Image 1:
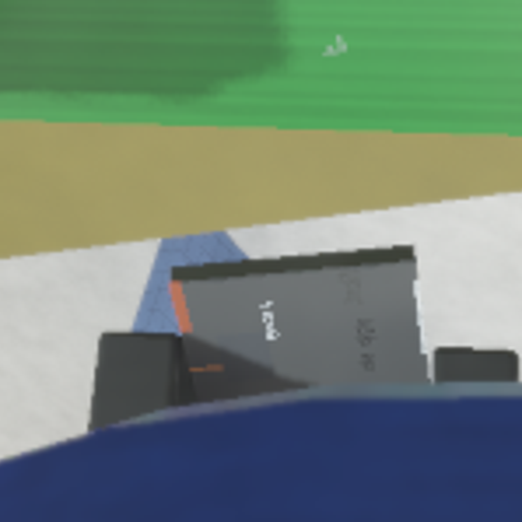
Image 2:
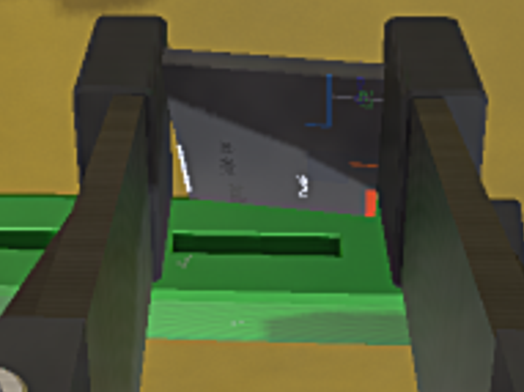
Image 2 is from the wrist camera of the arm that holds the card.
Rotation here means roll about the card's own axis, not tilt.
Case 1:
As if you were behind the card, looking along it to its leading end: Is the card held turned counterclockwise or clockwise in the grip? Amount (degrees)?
clockwise, 6°
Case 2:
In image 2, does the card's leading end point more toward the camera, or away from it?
away
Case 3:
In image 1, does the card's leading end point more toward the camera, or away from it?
toward
